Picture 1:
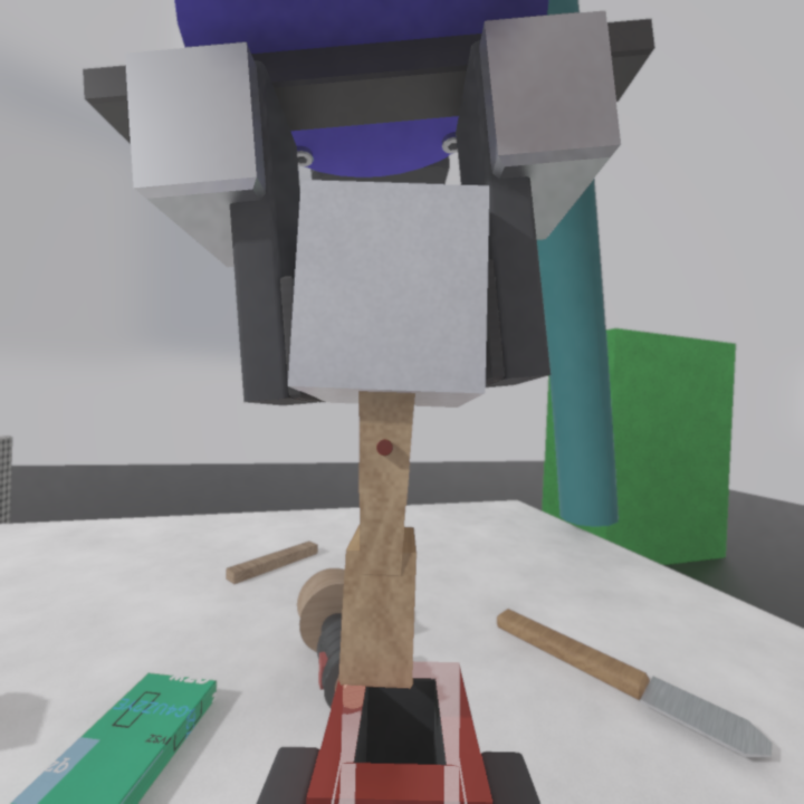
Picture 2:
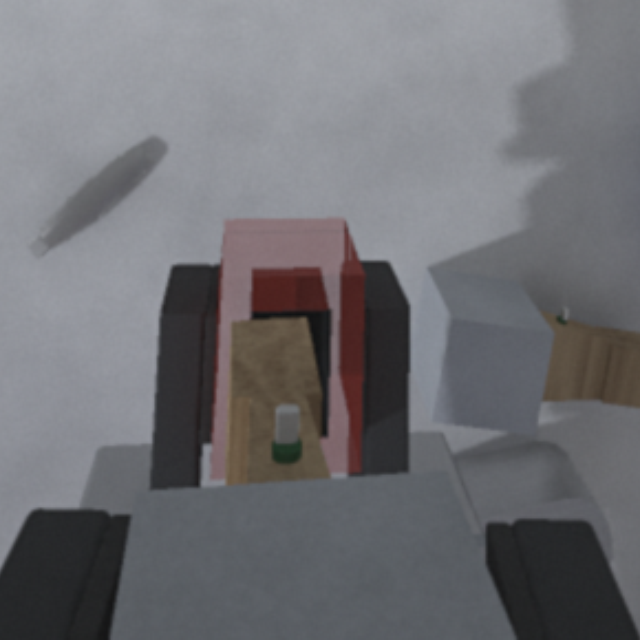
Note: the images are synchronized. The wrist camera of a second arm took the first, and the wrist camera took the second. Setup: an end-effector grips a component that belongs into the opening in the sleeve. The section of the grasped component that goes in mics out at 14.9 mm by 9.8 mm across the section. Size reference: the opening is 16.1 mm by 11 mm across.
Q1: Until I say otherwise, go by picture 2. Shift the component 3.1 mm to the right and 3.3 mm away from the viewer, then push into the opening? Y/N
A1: Yes. It's already straight, so go ahead.
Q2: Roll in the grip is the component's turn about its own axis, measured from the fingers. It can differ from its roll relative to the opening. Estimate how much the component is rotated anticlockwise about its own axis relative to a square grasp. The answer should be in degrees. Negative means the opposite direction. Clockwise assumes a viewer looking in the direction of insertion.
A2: 0
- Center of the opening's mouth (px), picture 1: (400, 714)
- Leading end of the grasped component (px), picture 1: (379, 655)
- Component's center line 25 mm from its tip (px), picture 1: (386, 490)
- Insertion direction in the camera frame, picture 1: [-0.02, 1.00, -0.08]
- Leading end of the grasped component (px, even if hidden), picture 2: (266, 378)
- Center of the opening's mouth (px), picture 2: (289, 374)
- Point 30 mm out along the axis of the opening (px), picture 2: (305, 544)
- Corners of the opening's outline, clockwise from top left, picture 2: (252, 313), (330, 311), (327, 436), (247, 439)
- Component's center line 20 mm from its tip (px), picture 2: (275, 486)
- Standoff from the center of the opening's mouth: 6.3 mm
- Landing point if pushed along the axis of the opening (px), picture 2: (265, 352)
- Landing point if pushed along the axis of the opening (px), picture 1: (378, 699)
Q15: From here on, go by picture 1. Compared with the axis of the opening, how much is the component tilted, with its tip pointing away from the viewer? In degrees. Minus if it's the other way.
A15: 0
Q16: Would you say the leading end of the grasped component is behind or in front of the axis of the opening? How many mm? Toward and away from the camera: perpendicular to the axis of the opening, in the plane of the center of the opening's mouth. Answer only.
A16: 3.0 mm behind
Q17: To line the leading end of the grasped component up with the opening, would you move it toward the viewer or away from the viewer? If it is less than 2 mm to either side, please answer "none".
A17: Toward
